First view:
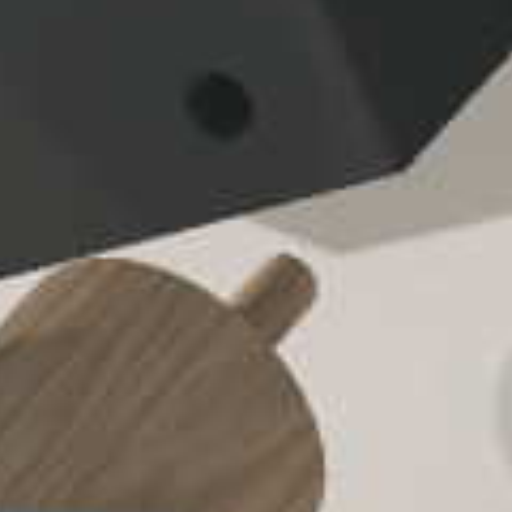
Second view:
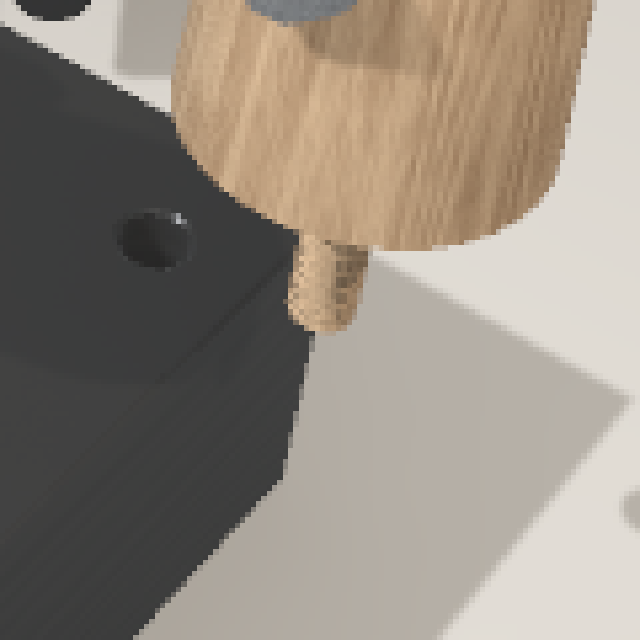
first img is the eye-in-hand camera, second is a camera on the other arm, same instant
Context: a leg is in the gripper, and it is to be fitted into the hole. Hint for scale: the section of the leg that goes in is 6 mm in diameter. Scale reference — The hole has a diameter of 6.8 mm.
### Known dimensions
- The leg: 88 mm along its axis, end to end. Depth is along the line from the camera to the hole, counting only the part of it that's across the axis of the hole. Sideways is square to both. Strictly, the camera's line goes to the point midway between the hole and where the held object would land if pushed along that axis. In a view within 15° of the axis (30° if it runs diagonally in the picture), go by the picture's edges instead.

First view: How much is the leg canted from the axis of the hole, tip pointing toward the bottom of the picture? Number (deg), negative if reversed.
0
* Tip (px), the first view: (291, 280)
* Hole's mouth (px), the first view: (220, 109)
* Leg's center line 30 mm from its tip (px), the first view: (119, 468)
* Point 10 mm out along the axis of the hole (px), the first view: (162, 162)
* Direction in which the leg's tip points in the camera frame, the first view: [0.48, -0.62, 0.62]
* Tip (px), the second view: (320, 309)
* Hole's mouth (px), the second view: (155, 238)
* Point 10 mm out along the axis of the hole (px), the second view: (168, 156)
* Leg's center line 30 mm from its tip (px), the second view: (379, 43)
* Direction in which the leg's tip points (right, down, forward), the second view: [-0.02, 0.77, 0.64]
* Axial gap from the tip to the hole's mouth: 2 mm
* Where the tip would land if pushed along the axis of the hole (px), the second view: (316, 327)
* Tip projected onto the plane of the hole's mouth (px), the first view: (303, 268)

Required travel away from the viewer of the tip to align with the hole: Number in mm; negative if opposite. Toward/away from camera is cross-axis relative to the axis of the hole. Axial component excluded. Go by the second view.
7

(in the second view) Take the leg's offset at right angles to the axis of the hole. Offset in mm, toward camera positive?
7 mm
